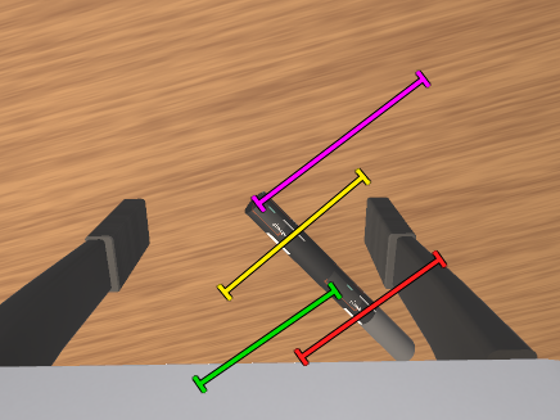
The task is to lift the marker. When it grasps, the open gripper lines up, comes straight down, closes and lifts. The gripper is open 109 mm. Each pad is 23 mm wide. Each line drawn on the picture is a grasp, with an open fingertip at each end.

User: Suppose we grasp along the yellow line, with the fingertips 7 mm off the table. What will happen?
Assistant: It's held firmly, and lifts cleanly.
